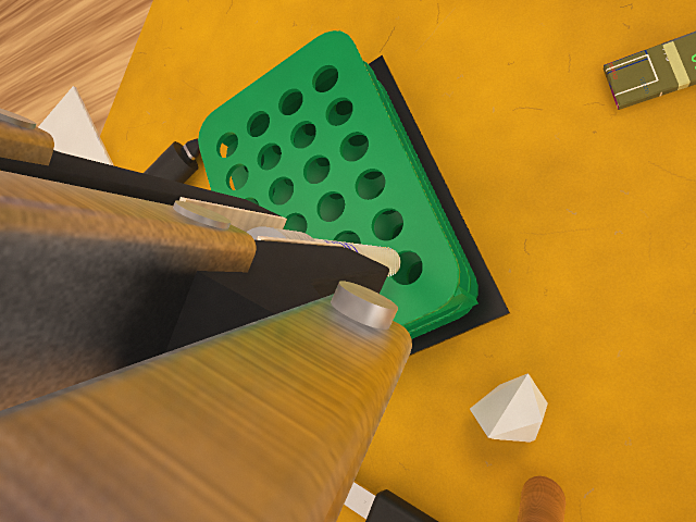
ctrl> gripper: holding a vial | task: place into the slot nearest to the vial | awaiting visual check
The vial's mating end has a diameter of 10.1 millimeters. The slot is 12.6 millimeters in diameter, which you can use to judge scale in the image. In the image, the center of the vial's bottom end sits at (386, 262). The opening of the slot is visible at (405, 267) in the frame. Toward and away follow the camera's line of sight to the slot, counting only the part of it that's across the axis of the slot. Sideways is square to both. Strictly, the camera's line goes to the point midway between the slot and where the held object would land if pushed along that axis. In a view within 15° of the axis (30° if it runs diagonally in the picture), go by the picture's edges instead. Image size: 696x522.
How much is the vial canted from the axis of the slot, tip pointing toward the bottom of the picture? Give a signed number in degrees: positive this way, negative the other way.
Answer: -7
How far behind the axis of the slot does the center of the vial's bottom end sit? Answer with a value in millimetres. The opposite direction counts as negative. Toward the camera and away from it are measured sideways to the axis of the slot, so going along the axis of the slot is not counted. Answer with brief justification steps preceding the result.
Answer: Tip at (386, 262), slot at (405, 267)
Gap along the axis ≈ 11.0 mm
Pushed straight in, it lands at (397, 267)
Its miss has a component of 7.5 px away from the viewer
Scale that way ≈ 2.61 px/mm
Offset = 7.5 / 2.61 = 2.9 mm
So: +2.9
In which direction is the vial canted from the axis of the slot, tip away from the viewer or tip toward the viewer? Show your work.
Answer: Tip at (386, 262)
10 mm back along its center line: (379, 262)
If it were straight, that would be at (375, 256)
The difference has a component of 5.1 px toward the viewer
At about 2.86 px/mm, that's 5.1 / 2.86 = 1.8 mm
Its tail end leans asin(1.8 / 10) = 10° that way, so its tip points away from the viewer
So: Away
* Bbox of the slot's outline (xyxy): [389, 250, 422, 284]
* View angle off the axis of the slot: 20°
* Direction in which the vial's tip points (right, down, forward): [0.32, 0.00, 0.95]
